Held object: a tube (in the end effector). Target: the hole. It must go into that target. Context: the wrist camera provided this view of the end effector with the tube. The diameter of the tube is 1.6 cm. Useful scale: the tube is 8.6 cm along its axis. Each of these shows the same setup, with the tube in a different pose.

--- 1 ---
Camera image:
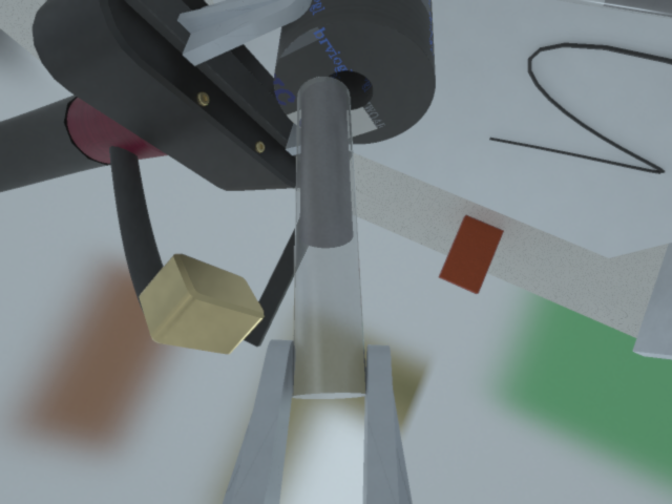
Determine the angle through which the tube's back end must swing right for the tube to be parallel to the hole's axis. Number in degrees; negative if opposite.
-5
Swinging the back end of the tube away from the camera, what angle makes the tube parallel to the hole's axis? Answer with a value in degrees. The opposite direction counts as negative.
3
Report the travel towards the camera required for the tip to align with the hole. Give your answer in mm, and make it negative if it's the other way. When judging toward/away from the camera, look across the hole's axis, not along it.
-11
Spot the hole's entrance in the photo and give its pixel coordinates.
(347, 91)
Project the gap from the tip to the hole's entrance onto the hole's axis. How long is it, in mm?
13 mm

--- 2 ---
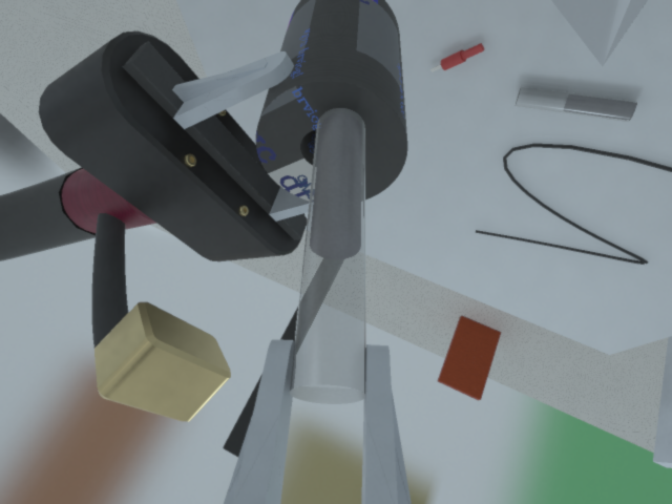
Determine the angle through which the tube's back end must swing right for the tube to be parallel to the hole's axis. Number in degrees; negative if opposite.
-2
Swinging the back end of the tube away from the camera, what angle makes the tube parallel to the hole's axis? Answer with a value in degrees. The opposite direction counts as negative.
-3
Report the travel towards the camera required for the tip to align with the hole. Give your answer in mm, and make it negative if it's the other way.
-13
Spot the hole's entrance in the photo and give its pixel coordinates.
(324, 149)
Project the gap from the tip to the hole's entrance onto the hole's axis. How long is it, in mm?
4 mm

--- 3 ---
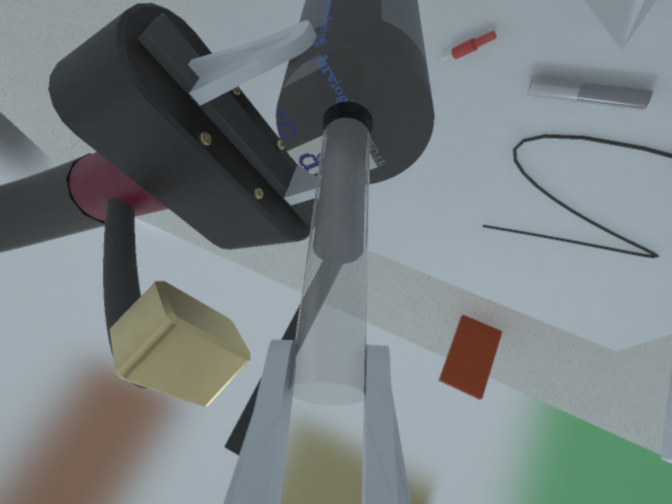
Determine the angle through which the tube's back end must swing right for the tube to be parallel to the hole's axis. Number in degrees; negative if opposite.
0
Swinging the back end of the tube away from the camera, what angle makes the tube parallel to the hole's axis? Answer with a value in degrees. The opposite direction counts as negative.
0
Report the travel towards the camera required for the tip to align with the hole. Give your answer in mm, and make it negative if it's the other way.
0
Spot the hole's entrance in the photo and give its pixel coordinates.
(347, 124)
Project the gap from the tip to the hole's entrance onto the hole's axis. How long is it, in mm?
7 mm

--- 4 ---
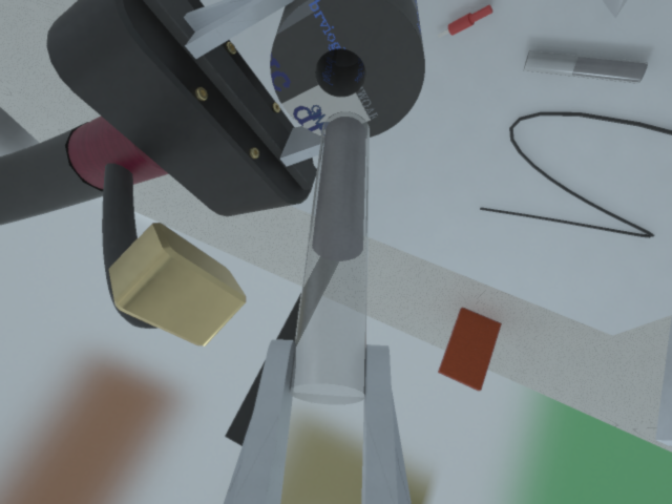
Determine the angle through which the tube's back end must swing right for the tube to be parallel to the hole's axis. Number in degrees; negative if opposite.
0
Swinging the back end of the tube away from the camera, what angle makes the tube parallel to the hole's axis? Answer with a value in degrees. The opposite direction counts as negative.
-1
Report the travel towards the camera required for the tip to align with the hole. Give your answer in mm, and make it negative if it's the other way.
6
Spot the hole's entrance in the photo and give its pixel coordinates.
(340, 74)
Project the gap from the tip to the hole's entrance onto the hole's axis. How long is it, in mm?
24 mm

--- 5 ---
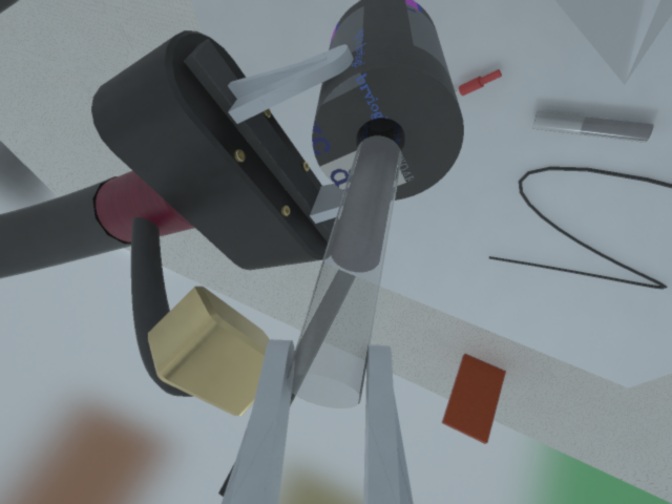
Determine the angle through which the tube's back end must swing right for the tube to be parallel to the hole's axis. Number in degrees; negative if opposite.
8
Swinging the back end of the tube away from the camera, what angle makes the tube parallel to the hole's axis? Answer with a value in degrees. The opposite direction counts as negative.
0
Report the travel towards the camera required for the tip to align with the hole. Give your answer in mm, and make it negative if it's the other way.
0
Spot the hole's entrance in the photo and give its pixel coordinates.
(380, 140)
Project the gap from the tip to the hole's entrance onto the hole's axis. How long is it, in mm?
10 mm

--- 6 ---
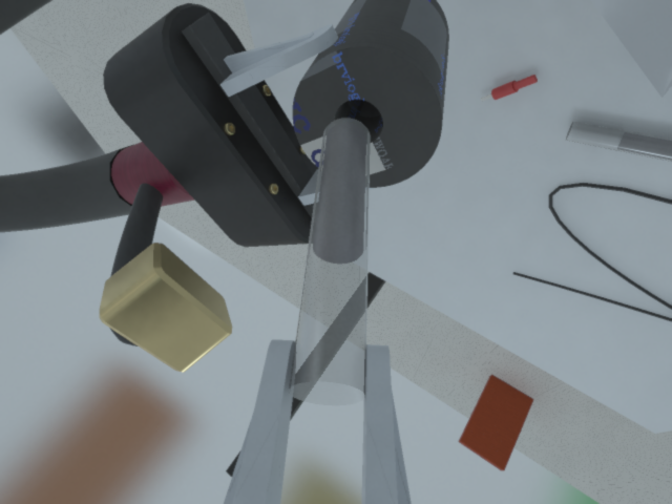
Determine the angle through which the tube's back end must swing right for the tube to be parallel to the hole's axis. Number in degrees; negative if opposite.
-10
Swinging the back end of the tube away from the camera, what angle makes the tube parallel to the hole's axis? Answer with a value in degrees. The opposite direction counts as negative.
-3
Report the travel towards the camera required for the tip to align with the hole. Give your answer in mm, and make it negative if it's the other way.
-1
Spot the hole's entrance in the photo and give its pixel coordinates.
(358, 123)
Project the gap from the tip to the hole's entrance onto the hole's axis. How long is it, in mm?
13 mm

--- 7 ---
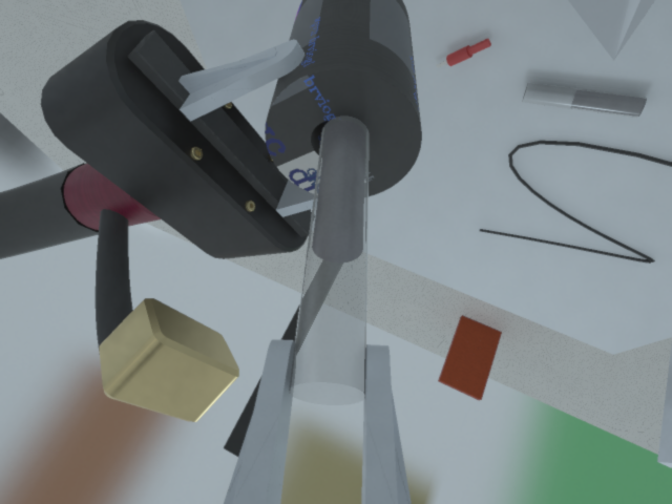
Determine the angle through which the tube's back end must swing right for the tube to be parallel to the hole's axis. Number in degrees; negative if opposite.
0
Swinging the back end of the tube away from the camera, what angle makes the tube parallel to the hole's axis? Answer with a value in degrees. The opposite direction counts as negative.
-1
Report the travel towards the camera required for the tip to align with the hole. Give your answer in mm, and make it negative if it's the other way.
-5
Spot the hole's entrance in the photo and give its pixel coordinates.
(336, 141)
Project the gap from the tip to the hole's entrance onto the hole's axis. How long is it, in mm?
3 mm

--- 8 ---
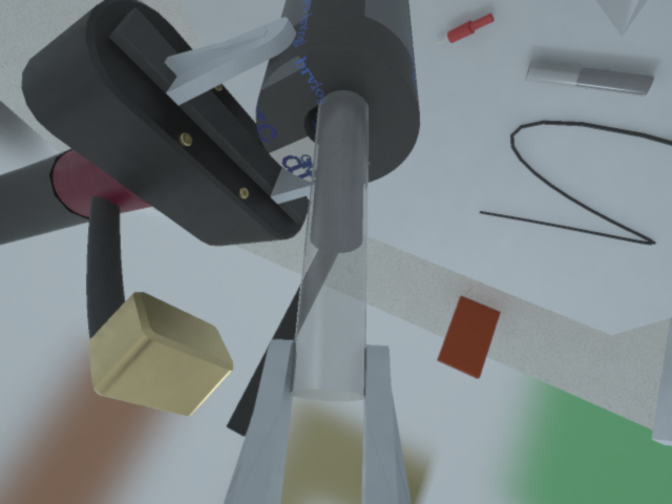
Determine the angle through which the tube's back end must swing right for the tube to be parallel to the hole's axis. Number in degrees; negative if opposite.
-1
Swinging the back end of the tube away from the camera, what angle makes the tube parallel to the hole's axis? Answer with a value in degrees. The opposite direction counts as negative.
-5
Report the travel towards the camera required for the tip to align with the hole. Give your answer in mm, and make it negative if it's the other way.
-9
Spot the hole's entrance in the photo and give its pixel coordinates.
(330, 126)
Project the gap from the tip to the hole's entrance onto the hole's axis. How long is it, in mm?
2 mm
